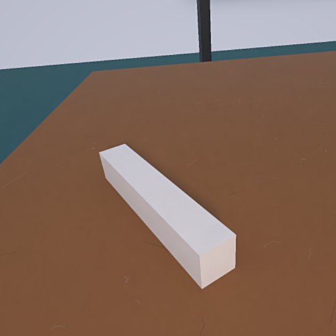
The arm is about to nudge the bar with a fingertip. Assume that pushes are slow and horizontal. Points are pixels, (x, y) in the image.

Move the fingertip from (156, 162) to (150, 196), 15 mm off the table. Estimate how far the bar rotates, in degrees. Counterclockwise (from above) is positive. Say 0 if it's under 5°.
16
